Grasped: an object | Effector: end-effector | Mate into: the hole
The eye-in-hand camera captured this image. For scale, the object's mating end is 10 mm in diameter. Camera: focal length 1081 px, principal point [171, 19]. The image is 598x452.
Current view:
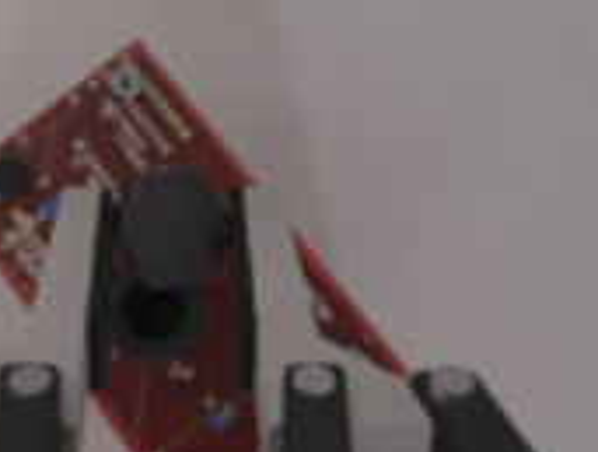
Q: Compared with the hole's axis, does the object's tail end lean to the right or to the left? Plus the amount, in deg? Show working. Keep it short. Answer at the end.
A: Tip at [146, 198]
20 mm back along its center line: [165, 219]
If it were straight, that would be at [137, 180]
The difference has a component of 27.8 px to the right
At about 6.68 px/mm, that's 27.8 / 6.68 = 4.2 mm
Its tail end leans asin(4.2 / 20) = 12° that way, so its tip points to the left
Answer: 12° right

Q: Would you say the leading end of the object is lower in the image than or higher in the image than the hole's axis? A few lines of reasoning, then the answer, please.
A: Tip at [146, 198], hole at [152, 307]
Gap along the axis ≈ 10.9 mm
Pushed straight in, it lands at [151, 207]
Its miss has a component of 99.8 px toward the top of the picture
Scale that way ≈ 5.85 px/mm
Offset = 99.8 / 5.85 = 17.1 mm
Answer: Higher

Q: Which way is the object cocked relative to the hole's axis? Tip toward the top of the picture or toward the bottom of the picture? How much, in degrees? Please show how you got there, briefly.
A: Tip at [146, 198]
20 mm back along its center line: [165, 219]
If it were straight, that would be at [137, 180]
The difference has a component of 37.5 px toward the bottom of the picture
At about 6.74 px/mm, that's 37.5 / 6.74 = 5.6 mm
Its tail end leans asin(5.6 / 20) = 16° that way, so its tip points toward the top of the picture
Answer: 16° up

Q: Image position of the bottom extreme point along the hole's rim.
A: [152, 342]

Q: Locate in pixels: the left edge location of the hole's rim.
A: [119, 307]

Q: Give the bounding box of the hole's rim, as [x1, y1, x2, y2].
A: [119, 272, 185, 342]

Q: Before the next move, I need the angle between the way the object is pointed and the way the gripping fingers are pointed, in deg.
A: 27

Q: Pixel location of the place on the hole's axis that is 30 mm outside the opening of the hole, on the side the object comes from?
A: [139, 298]

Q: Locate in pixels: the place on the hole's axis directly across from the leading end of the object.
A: [148, 304]
